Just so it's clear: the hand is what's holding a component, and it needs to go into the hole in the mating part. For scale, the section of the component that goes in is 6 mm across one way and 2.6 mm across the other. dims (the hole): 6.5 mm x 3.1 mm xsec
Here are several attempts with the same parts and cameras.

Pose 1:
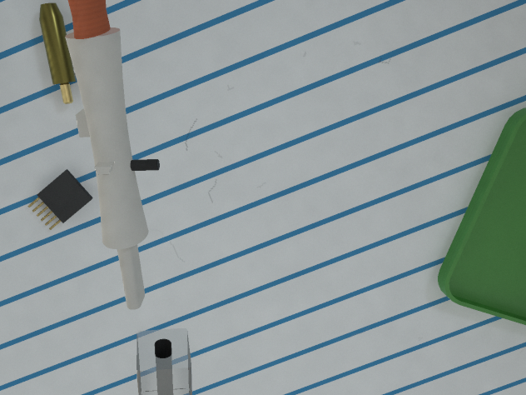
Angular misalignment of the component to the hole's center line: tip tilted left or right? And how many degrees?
right, 4°
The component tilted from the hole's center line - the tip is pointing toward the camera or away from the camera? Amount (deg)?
away, 2°
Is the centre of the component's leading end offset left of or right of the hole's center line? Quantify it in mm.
left, 5 mm
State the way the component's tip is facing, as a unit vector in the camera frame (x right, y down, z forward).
[0.07, 0.88, 0.47]

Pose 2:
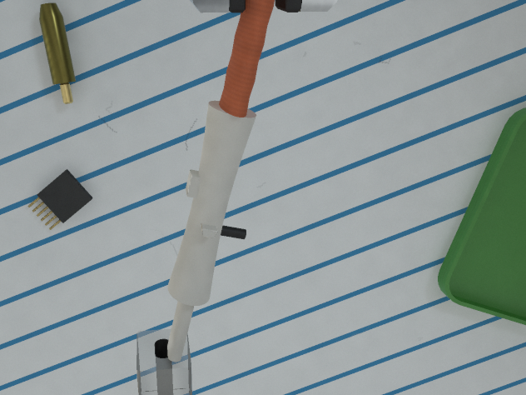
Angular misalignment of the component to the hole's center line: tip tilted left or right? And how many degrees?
left, 13°
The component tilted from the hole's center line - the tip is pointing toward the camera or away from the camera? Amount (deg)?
0°
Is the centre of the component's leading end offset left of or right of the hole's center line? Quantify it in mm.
right, 2 mm
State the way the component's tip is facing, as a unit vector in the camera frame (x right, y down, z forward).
[-0.23, 0.89, 0.39]

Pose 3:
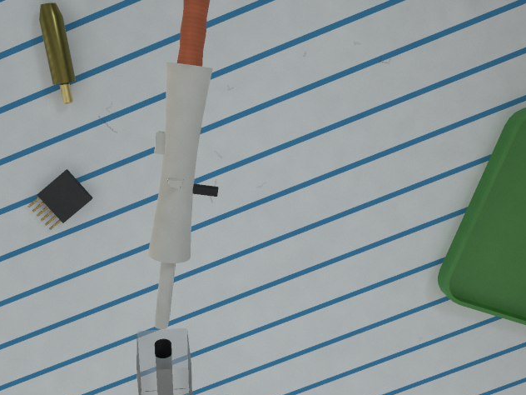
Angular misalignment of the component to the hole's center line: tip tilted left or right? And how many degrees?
left, 8°
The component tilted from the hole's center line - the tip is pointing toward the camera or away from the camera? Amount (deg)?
toward, 9°
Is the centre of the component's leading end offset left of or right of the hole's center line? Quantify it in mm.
0 mm
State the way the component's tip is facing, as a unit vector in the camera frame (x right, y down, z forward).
[-0.13, 0.96, 0.26]

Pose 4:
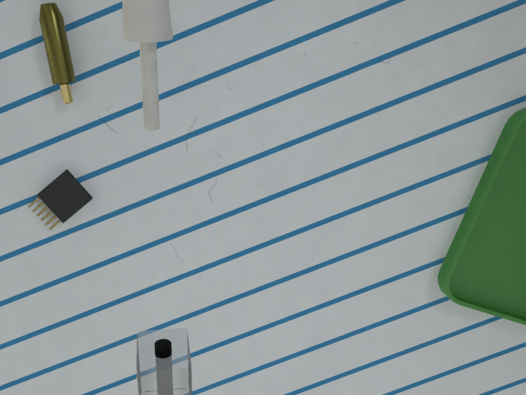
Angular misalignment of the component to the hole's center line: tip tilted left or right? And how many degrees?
0°
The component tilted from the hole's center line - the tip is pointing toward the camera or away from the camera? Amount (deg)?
0°
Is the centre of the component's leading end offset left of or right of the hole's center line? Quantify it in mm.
0 mm
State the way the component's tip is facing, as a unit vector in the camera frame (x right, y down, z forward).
[0.00, 0.90, 0.43]

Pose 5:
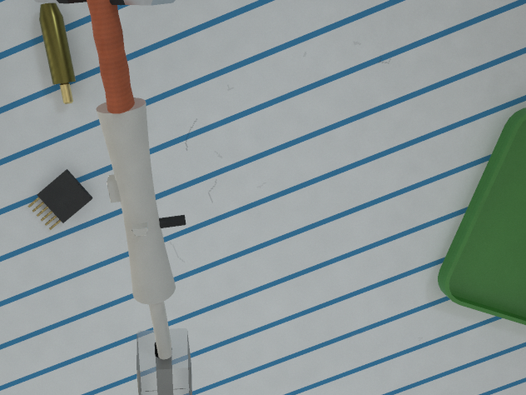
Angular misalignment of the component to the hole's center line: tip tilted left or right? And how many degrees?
right, 6°
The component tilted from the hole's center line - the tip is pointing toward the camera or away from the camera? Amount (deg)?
0°
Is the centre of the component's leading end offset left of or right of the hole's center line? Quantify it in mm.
0 mm
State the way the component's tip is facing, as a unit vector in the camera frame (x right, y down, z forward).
[0.11, 0.89, 0.44]

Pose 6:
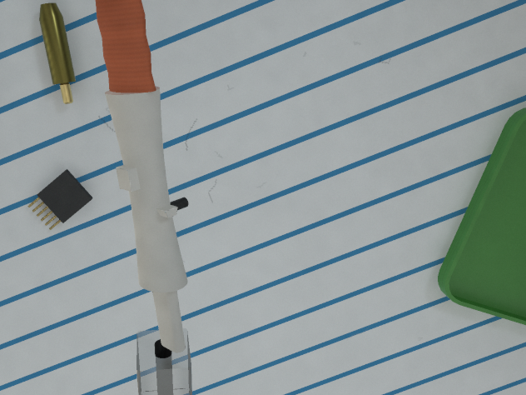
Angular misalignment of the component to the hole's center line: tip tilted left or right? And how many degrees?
right, 6°
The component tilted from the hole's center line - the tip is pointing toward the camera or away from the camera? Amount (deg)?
toward, 3°
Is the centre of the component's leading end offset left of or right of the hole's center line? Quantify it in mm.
right, 2 mm
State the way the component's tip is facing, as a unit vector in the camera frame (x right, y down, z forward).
[0.11, 0.92, 0.38]

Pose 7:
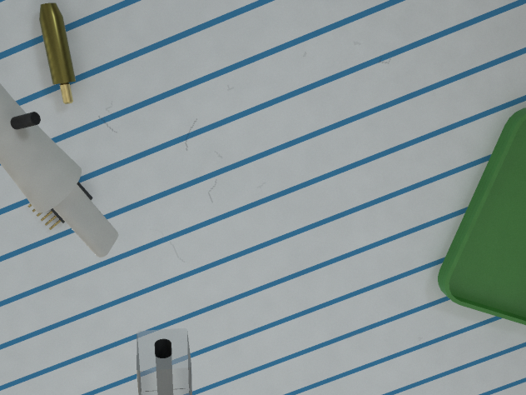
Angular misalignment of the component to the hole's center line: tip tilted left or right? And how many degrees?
right, 30°
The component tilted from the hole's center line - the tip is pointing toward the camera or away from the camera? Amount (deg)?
away, 13°
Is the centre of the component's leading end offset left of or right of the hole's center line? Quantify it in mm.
left, 9 mm
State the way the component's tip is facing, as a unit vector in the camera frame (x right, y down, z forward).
[0.46, 0.65, 0.60]

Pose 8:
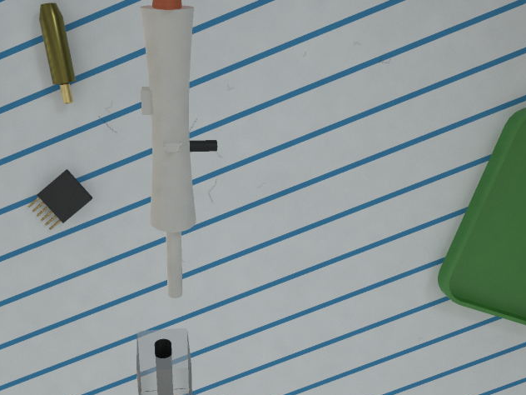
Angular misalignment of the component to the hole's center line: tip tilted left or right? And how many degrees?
left, 1°
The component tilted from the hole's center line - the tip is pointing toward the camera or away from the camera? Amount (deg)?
0°
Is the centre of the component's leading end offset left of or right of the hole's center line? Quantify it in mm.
right, 3 mm
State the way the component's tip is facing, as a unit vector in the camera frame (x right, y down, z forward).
[-0.01, 0.90, 0.43]
